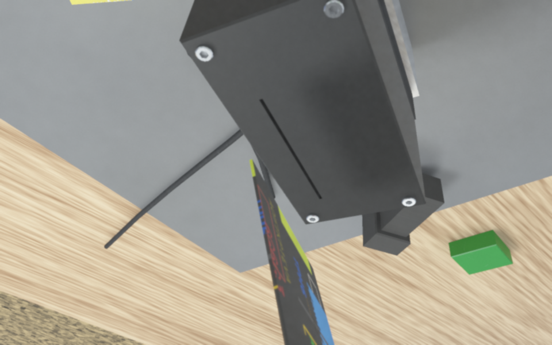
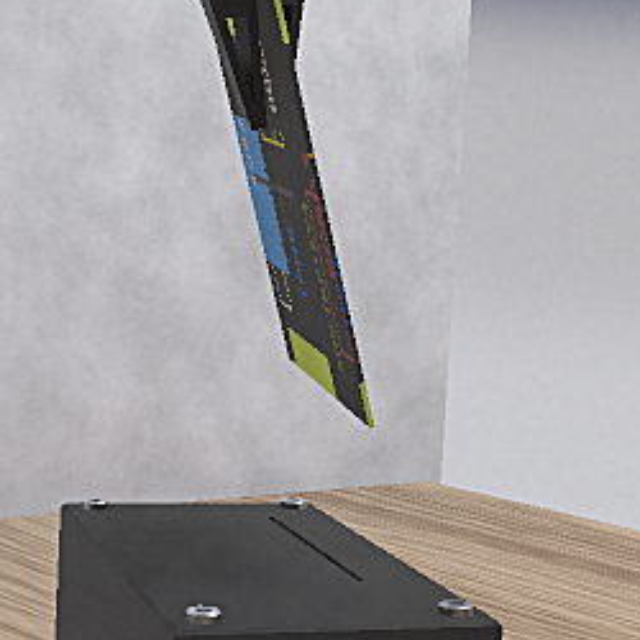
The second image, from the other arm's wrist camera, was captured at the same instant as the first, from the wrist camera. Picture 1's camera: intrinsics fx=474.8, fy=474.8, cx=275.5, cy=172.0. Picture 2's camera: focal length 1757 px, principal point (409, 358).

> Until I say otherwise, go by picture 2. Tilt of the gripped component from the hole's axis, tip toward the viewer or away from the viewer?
away
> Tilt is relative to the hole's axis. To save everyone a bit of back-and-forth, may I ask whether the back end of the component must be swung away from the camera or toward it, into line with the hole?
Away
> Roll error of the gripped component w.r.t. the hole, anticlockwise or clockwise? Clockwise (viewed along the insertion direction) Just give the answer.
clockwise
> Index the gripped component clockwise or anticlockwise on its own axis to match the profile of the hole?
anticlockwise
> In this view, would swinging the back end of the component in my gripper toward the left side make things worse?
Yes
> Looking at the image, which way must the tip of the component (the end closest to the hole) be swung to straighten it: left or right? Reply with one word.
left
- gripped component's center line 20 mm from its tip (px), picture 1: (296, 268)
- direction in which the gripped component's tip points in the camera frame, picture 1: [-0.16, -0.61, 0.77]
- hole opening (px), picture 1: (294, 154)
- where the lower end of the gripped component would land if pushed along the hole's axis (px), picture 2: (319, 547)
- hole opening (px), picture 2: (313, 546)
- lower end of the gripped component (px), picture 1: (284, 220)
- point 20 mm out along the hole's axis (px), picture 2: (319, 433)
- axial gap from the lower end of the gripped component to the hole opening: 28 mm
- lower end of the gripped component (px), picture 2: (328, 390)
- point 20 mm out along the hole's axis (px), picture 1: (290, 200)
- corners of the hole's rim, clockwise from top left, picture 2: (269, 518), (275, 518), (364, 580), (357, 580)
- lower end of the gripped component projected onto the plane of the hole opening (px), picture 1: (290, 154)
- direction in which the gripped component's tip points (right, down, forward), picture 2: [0.20, 0.94, 0.27]
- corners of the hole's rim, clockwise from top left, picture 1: (260, 102), (263, 101), (321, 196), (318, 197)
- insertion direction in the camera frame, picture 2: [-0.06, 0.99, 0.09]
